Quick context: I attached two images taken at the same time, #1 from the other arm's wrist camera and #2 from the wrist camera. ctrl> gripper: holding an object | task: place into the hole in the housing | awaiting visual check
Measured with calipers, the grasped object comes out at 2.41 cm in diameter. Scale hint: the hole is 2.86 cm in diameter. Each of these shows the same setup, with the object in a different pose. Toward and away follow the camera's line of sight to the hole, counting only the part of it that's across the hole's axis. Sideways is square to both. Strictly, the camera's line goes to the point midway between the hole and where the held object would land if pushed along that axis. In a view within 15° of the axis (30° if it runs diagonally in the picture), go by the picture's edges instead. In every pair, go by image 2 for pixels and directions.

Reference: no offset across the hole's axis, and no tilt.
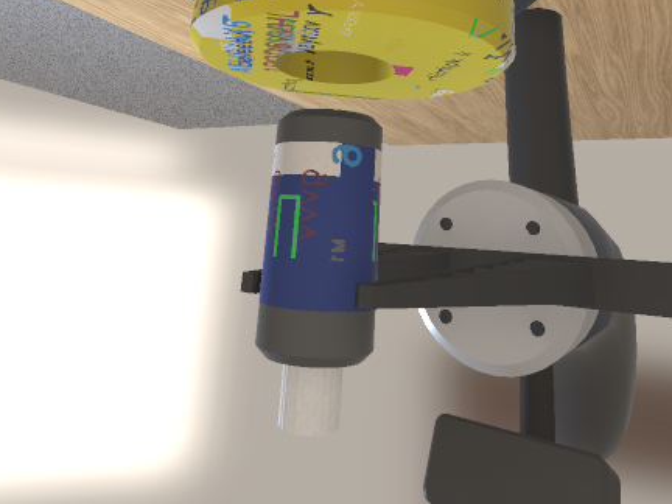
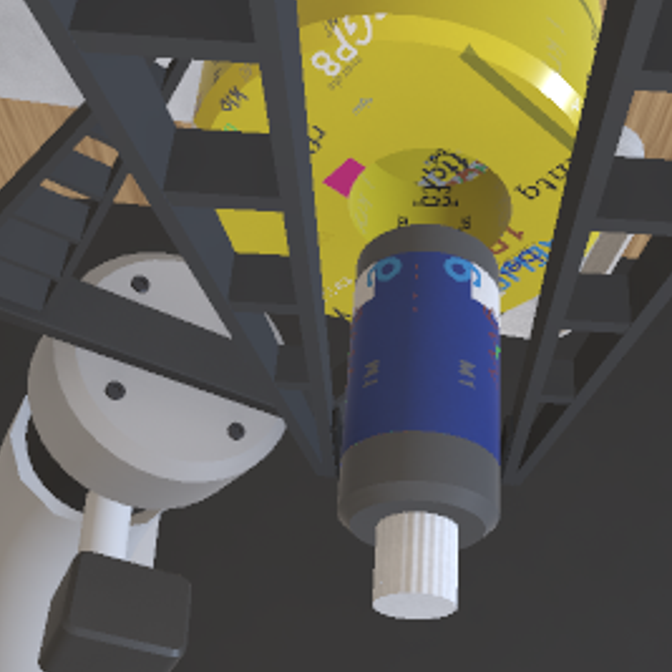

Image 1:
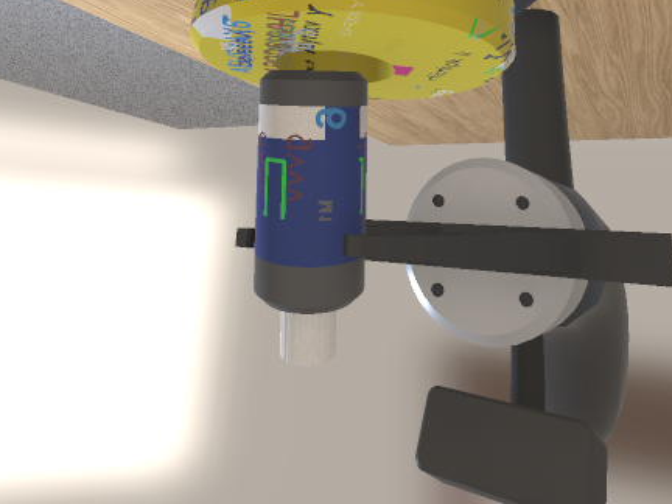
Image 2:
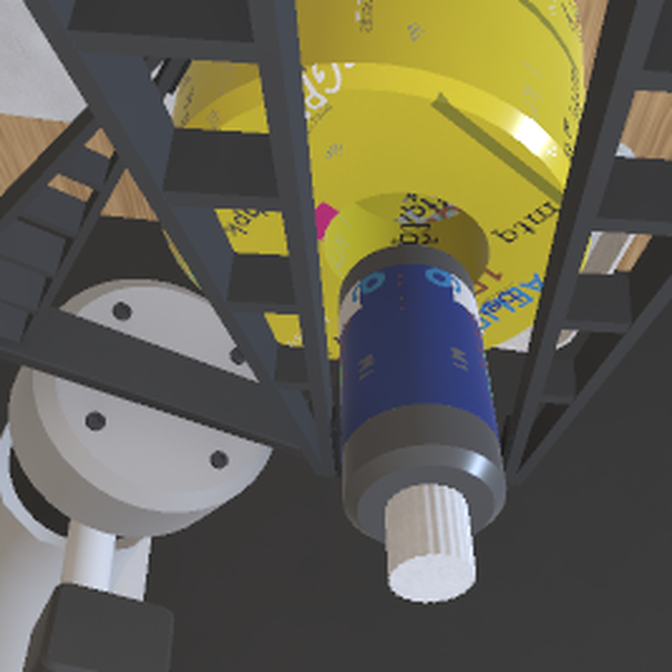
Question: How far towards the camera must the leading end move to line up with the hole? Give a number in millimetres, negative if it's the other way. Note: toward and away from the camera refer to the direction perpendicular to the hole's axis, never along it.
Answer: +7.7

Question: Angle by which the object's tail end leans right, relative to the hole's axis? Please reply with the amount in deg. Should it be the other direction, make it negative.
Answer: +5
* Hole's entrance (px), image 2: (406, 253)
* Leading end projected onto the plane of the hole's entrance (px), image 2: (407, 281)
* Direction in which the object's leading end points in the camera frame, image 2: [-0.09, -0.78, 0.61]

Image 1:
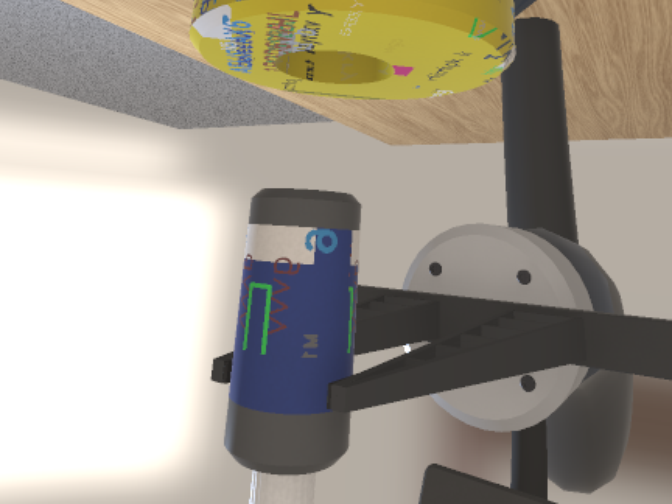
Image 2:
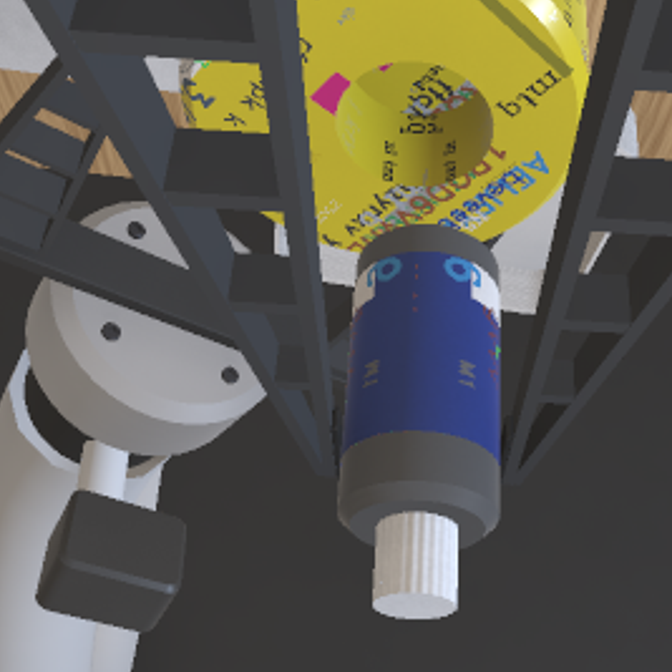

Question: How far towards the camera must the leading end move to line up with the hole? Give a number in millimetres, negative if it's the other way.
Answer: +2.1

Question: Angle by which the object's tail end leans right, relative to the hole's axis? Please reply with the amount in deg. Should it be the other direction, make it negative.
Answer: 0
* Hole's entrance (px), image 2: (414, 129)
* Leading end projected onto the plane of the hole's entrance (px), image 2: (433, 139)
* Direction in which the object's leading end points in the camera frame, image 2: [0.02, -0.91, 0.42]

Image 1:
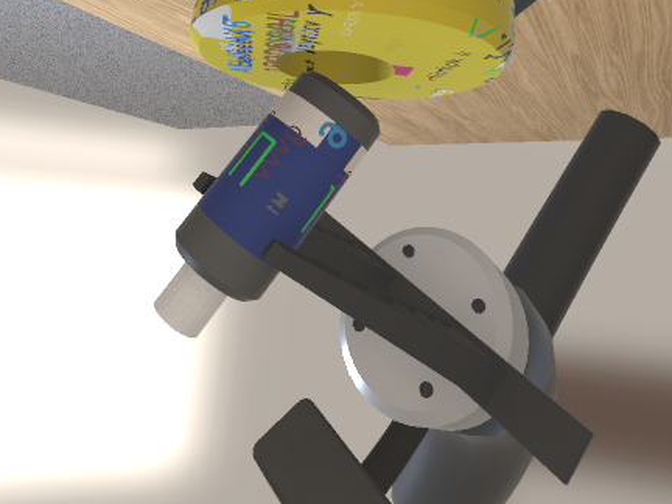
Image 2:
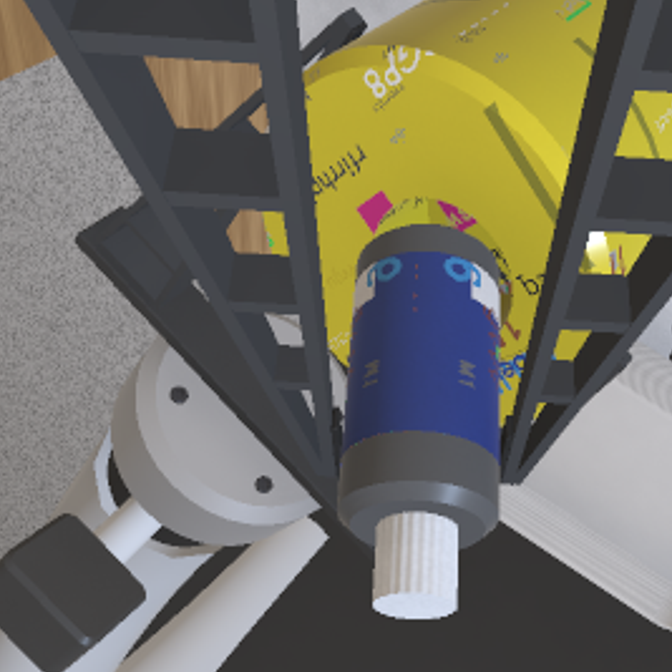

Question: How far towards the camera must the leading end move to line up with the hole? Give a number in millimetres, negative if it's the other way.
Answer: -4.7

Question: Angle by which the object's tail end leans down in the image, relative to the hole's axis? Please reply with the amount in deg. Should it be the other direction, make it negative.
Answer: +34
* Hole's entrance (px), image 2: (441, 274)
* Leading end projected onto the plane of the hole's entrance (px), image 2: (444, 248)
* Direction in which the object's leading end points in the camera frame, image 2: [0.02, -0.91, 0.42]

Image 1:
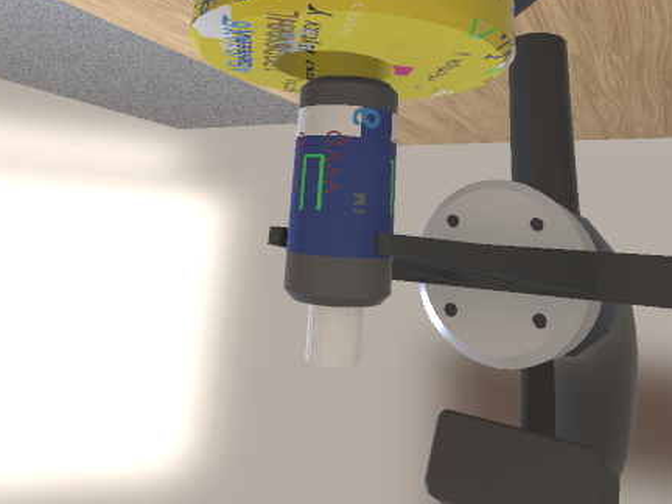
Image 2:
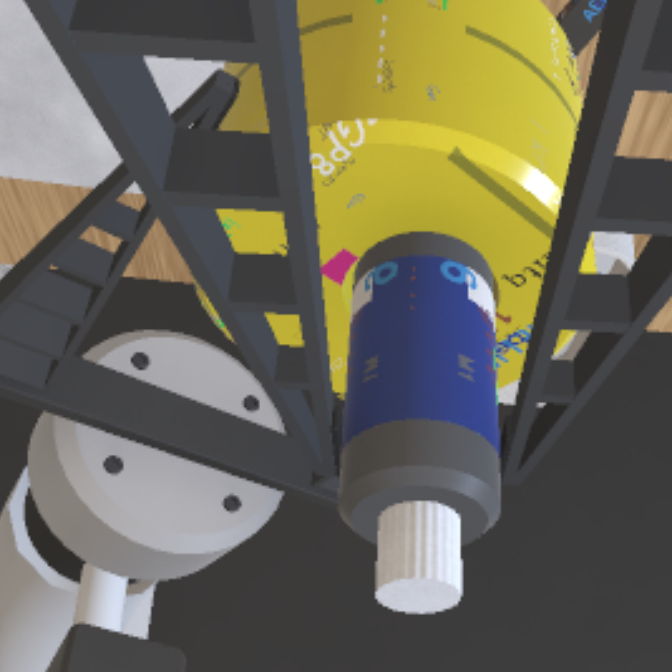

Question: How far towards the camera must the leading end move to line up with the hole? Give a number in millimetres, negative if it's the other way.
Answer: -7.7

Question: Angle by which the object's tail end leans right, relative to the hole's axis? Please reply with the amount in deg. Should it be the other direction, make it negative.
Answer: +1
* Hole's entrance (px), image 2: (421, 297)
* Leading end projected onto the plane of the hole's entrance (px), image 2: (423, 267)
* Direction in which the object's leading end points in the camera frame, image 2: [0.00, -0.86, 0.51]

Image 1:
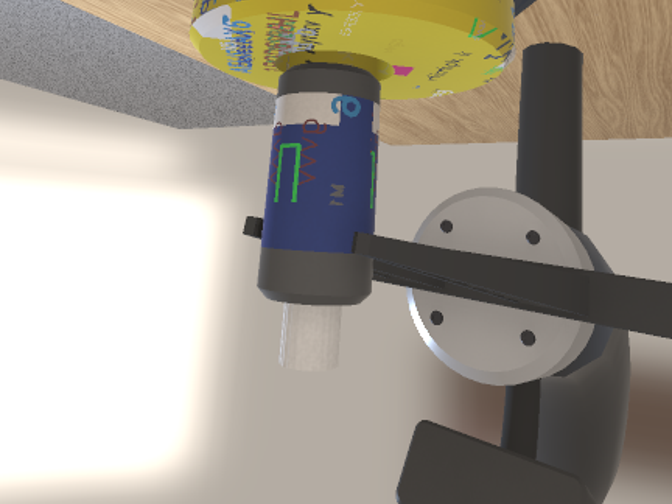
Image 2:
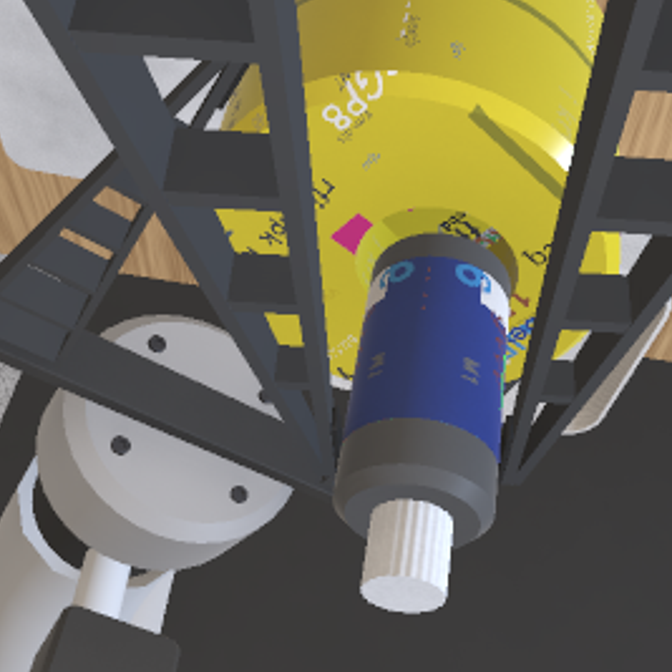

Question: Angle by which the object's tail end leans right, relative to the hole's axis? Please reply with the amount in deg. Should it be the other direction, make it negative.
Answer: 0
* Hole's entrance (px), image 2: (436, 271)
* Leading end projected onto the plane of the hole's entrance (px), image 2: (442, 272)
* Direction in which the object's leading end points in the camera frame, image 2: [0.08, -0.85, 0.51]
